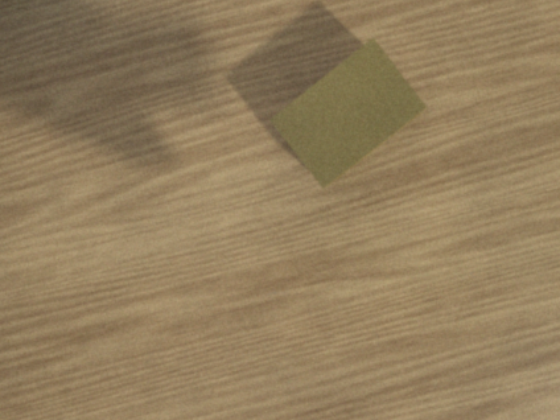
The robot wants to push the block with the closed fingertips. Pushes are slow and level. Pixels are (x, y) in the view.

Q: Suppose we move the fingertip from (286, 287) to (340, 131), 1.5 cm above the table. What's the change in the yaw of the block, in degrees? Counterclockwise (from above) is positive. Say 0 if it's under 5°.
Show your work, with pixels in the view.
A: In the view, it goes mostly up.
The center of mass is at (348, 116).
The push's line passes through the center of mass.
Pushing up, through the center of mass, slides it with almost no turn.
Answer: 0
